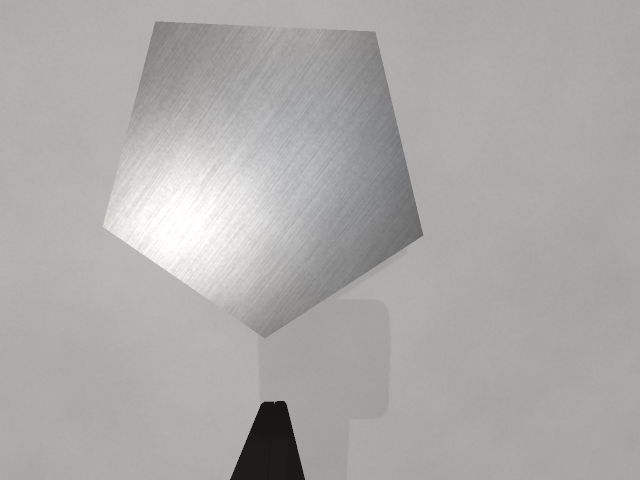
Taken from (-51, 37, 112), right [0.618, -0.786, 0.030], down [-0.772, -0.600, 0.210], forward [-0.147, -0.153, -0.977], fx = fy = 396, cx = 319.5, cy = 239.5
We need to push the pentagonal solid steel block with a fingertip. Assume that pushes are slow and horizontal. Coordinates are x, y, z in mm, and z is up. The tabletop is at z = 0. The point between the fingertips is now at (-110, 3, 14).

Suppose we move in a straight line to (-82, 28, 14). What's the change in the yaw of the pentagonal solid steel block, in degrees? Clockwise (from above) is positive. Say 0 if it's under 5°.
0

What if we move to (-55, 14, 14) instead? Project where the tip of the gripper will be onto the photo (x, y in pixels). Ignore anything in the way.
(371, 225)
